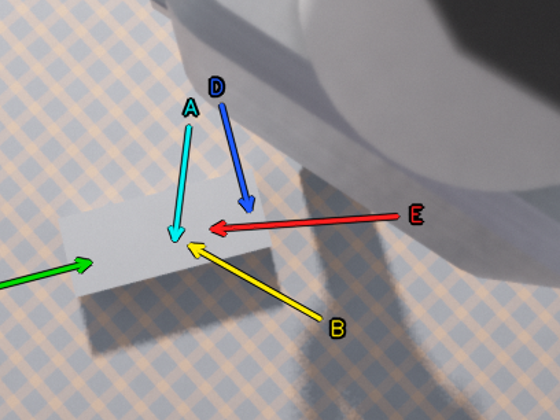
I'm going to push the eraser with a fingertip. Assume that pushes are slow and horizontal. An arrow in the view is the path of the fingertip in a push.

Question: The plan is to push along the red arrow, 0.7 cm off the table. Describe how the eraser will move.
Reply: It slides along with almost no turn.
